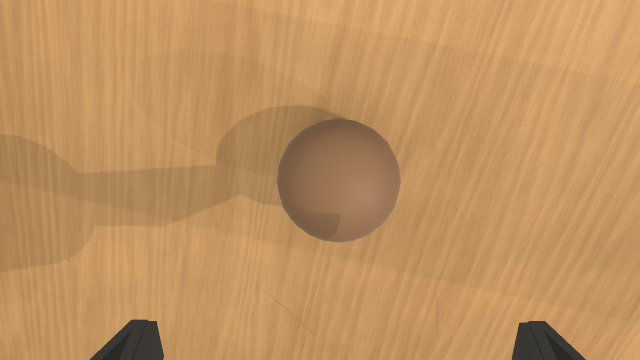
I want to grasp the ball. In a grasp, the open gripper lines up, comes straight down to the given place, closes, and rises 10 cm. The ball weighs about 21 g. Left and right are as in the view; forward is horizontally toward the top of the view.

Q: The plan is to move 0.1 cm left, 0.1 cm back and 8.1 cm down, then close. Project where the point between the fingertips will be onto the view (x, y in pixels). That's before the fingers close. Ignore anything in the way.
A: (332, 164)

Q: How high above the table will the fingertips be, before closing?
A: 1.1 cm

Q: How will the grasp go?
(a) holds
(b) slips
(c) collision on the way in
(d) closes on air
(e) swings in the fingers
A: a
